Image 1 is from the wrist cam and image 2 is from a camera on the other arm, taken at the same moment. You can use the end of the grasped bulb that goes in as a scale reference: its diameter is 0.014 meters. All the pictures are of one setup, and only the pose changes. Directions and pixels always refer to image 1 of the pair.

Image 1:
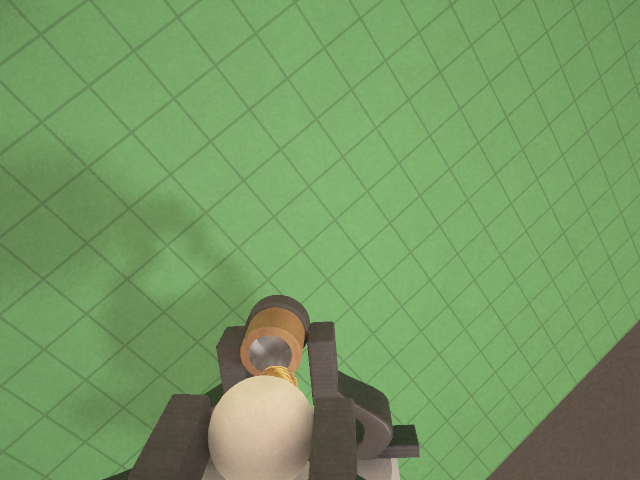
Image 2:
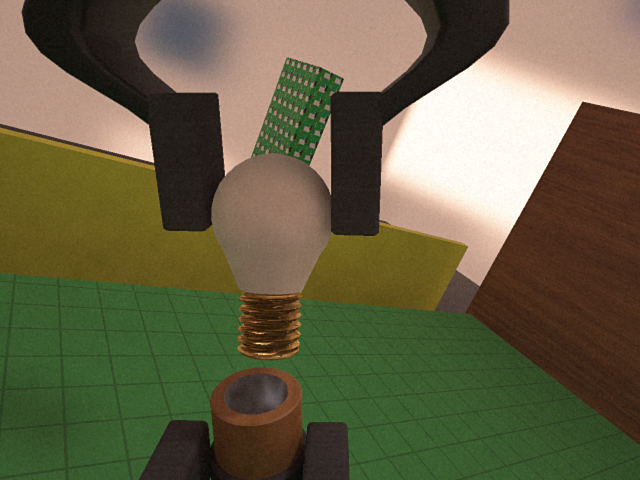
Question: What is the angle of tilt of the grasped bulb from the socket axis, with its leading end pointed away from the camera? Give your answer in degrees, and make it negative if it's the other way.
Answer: 15
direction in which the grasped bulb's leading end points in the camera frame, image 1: [0.01, -0.03, 1.00]

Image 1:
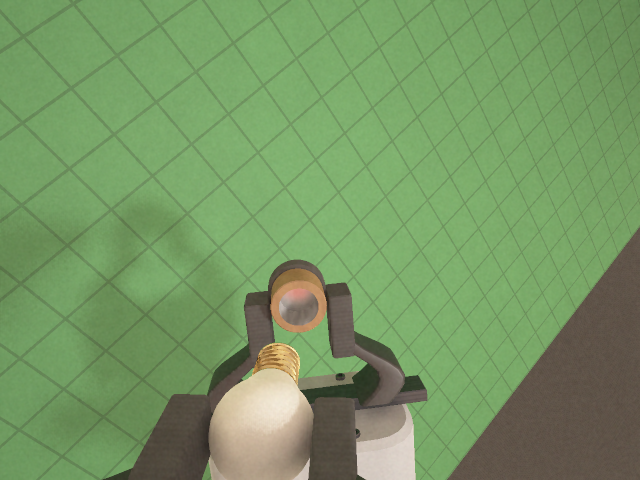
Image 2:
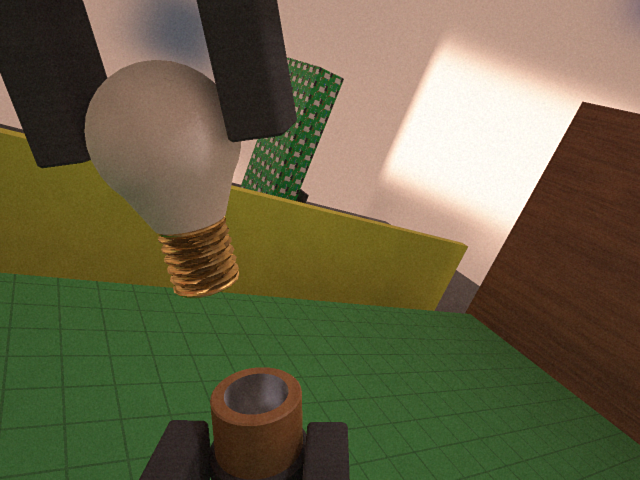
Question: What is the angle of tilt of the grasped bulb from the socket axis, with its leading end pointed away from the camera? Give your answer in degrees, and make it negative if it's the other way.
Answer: -5
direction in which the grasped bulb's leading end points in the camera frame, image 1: [0.04, -0.33, 0.94]

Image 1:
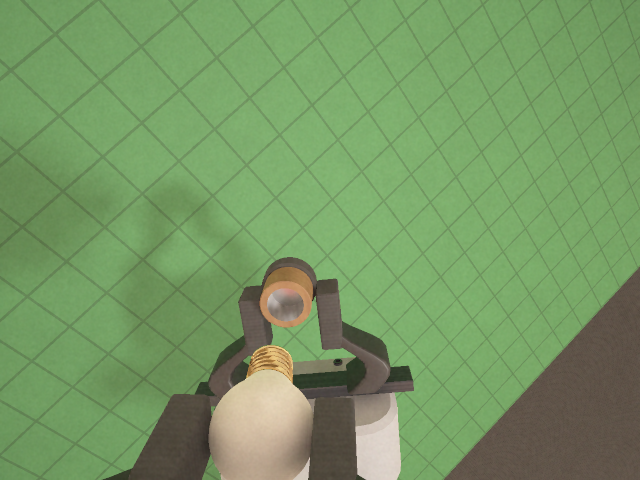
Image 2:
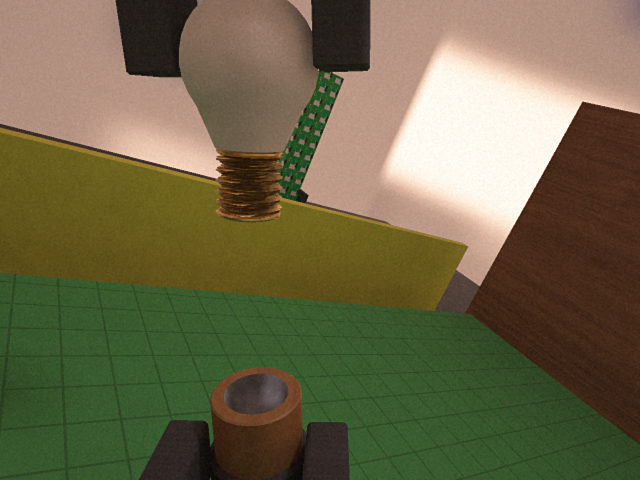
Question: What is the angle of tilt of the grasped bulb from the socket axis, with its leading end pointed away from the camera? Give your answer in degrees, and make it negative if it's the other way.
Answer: 2
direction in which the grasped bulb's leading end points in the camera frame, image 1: [-0.05, -0.30, 0.95]

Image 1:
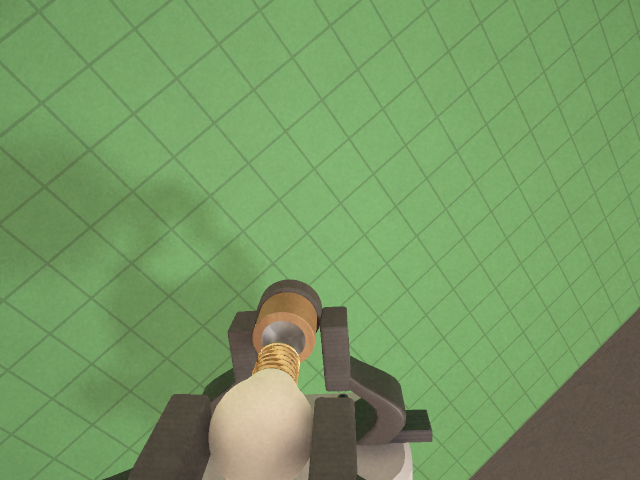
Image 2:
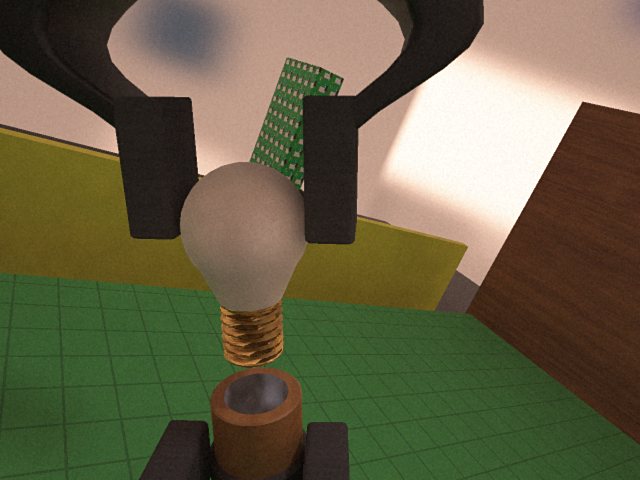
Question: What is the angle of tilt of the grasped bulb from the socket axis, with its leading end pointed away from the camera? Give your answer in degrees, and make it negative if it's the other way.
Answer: 0
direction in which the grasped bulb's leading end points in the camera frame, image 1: [0.04, -0.33, 0.94]

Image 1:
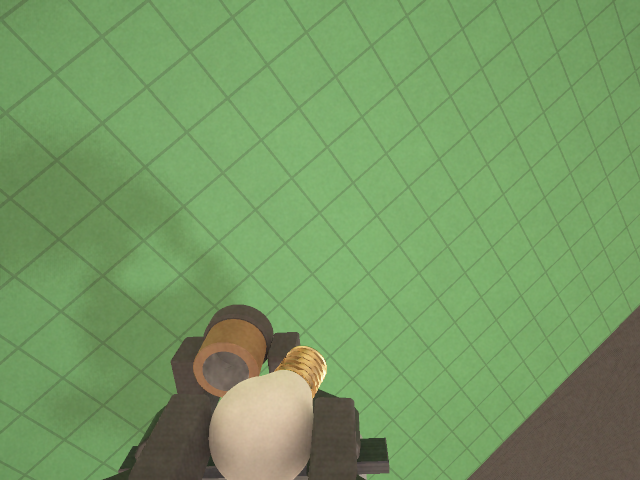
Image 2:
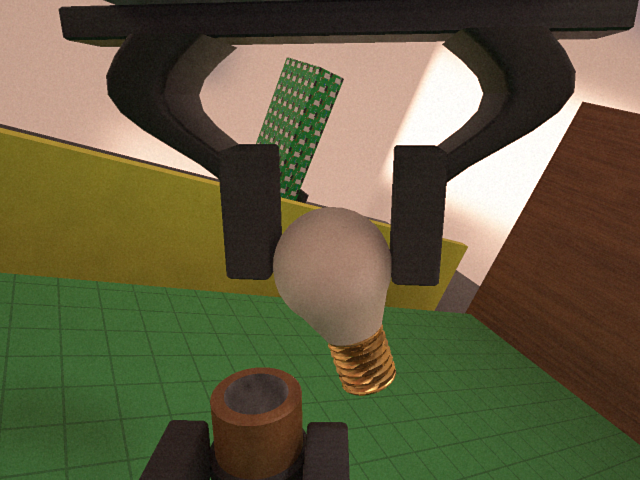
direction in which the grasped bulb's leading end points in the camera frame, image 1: [0.33, -0.30, 0.89]
